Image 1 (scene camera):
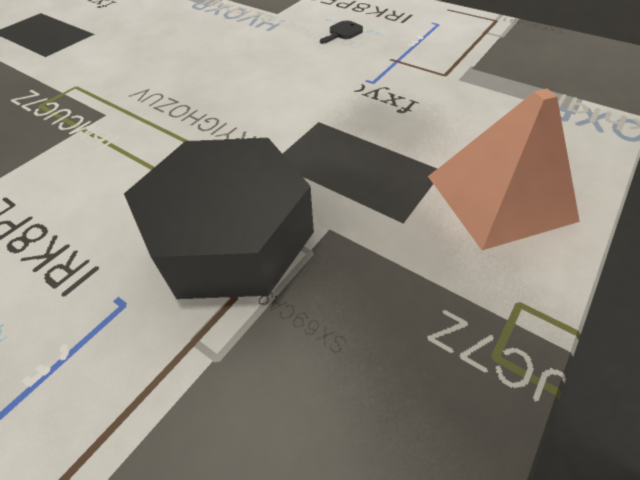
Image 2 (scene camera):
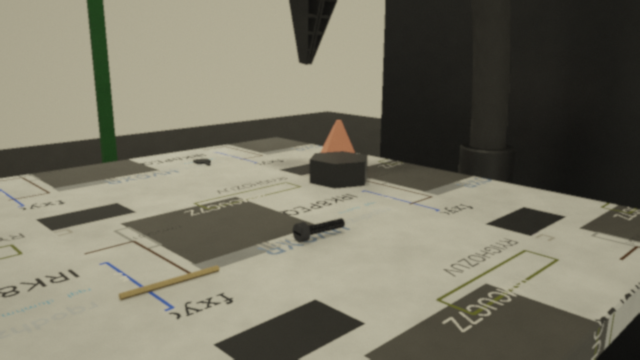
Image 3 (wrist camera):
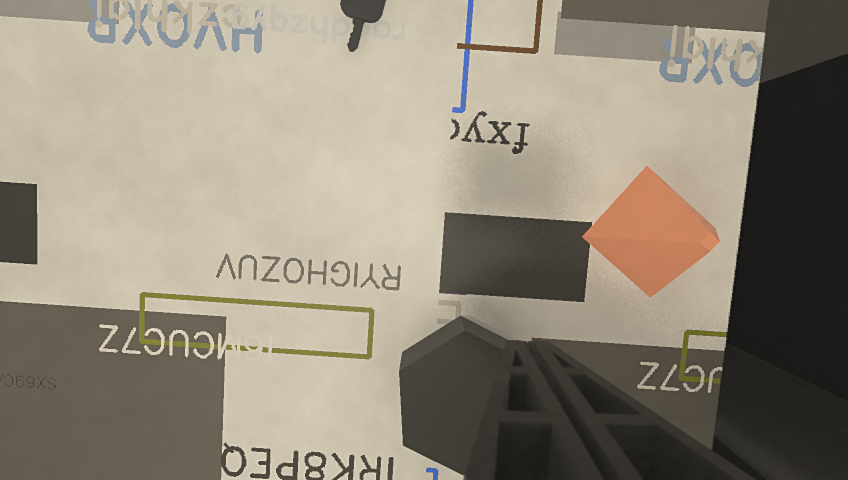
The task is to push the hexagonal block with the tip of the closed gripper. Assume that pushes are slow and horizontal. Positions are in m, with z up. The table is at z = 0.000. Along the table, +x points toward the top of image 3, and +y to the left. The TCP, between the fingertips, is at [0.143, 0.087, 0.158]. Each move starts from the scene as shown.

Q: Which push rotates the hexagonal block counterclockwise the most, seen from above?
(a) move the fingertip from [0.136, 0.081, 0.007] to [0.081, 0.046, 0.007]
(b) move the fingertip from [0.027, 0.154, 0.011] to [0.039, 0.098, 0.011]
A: (b)
